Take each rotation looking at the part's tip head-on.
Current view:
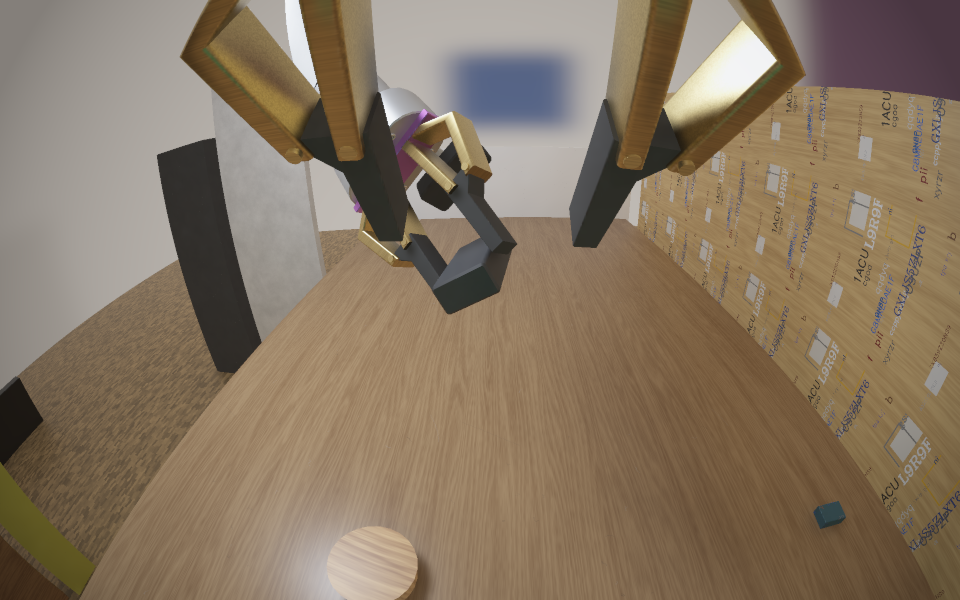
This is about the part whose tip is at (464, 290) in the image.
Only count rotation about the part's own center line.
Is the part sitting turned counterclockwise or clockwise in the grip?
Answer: Clockwise
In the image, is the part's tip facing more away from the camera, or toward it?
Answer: Toward
